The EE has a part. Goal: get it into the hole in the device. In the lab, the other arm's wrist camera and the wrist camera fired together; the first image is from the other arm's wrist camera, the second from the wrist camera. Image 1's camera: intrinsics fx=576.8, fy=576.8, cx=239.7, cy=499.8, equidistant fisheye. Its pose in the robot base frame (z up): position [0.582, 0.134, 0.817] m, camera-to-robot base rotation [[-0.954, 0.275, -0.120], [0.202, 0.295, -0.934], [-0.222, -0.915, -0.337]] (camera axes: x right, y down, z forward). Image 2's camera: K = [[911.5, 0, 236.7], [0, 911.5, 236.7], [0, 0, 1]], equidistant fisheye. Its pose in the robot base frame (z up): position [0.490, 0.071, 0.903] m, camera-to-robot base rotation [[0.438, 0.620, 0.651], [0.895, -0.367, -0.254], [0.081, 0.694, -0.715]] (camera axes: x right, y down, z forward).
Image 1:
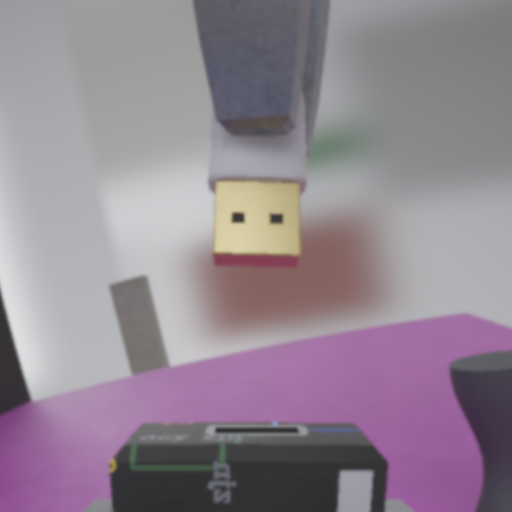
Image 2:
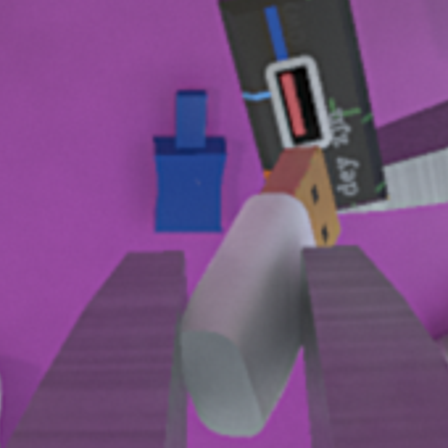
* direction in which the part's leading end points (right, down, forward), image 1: [-0.02, 1.00, 0.00]
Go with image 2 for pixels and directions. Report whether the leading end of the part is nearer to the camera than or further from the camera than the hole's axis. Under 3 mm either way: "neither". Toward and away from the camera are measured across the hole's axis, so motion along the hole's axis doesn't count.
neither
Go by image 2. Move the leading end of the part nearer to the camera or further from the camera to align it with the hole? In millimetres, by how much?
0.1 mm nearer
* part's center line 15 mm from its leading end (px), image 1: (257, 171)
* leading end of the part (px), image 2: (313, 189)
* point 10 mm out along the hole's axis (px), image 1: (257, 361)
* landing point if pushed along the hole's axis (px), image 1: (256, 430)
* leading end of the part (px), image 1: (256, 260)
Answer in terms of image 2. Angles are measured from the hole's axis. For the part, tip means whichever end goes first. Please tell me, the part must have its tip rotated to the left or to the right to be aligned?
To the left.
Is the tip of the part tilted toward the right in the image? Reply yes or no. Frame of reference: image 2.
yes
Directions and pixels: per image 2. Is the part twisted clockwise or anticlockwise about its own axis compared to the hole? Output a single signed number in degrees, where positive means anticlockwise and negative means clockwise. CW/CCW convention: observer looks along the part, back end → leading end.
1
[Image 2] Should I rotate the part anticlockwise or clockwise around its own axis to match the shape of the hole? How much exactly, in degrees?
1° clockwise
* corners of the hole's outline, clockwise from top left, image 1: (215, 426), (297, 427), (300, 434), (213, 433)
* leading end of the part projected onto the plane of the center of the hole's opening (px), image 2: (299, 106)
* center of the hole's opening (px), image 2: (299, 106)
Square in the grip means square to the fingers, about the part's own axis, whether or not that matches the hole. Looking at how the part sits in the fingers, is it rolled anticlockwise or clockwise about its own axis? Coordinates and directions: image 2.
anticlockwise
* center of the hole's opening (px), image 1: (256, 430)
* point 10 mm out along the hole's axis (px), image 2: (304, 136)
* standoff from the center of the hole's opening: 24.3 mm
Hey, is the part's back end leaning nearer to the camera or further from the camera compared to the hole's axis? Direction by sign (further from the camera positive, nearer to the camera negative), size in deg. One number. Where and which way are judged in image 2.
0
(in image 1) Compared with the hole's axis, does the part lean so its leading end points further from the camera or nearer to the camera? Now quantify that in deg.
19° nearer
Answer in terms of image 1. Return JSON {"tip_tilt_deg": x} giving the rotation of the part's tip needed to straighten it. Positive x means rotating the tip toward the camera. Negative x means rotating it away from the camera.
{"tip_tilt_deg": -19}
